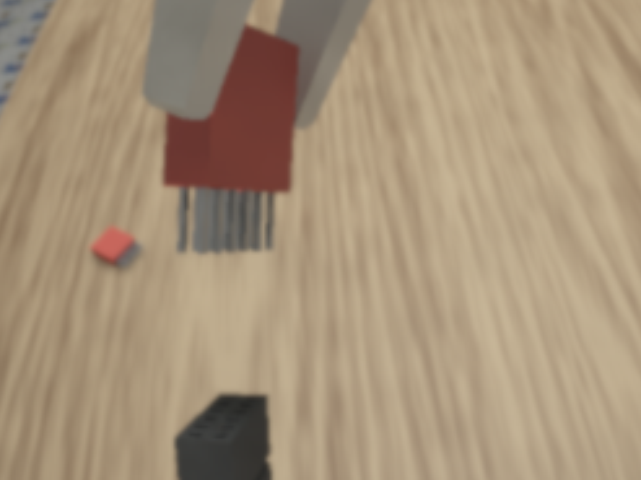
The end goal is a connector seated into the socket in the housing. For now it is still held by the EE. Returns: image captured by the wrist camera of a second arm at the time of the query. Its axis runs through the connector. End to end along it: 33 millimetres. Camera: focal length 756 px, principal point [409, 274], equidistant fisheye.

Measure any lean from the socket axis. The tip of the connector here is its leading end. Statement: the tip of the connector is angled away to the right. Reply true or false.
false

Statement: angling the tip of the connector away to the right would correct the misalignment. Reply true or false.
true

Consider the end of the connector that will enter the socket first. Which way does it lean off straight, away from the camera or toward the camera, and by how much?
Toward the camera, 2°

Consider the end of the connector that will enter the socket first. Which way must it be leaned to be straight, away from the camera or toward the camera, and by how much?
Away from the camera, 2°

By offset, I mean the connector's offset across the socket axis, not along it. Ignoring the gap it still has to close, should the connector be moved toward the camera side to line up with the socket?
Yes

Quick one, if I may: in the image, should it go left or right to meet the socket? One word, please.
left
